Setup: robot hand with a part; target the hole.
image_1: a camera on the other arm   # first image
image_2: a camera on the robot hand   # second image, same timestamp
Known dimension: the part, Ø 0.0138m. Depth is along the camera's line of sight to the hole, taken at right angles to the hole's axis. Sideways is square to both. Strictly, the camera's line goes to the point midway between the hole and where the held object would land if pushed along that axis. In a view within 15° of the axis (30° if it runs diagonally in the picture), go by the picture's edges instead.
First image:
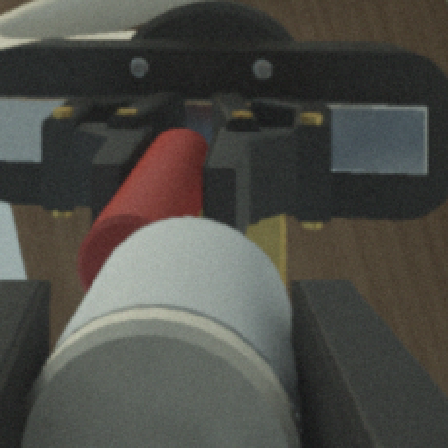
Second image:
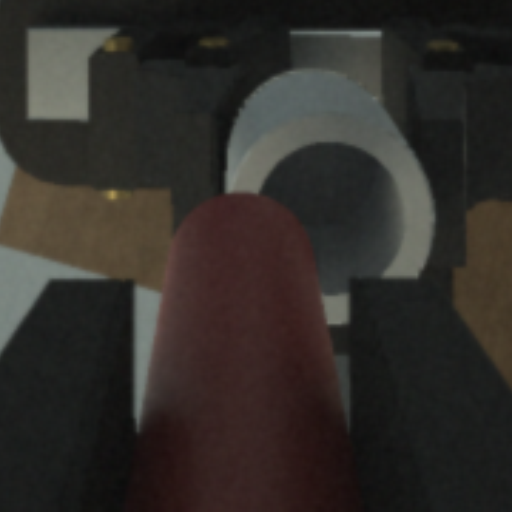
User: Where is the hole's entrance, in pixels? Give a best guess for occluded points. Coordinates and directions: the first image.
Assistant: (190,317)
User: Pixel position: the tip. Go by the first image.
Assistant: (127,270)
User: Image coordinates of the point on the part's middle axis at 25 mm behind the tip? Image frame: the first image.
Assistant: (157,208)
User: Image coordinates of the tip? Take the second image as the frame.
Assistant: (241,262)
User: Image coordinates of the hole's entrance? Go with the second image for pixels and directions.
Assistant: (330,218)
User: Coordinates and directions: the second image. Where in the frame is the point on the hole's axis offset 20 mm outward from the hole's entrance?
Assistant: (351,296)
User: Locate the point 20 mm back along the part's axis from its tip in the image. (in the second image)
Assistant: (242,368)
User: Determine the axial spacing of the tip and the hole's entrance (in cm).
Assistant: 1.10
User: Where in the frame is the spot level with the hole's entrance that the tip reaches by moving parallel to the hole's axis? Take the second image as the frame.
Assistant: (240,223)
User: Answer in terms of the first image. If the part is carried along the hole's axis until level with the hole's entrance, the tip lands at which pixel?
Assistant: (107,308)
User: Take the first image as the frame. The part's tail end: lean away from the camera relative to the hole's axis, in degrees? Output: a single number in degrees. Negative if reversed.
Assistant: -1
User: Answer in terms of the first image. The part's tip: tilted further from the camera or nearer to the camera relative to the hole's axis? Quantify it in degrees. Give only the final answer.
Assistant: 1 degree further
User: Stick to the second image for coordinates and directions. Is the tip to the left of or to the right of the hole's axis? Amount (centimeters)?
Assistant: 0.94 cm left
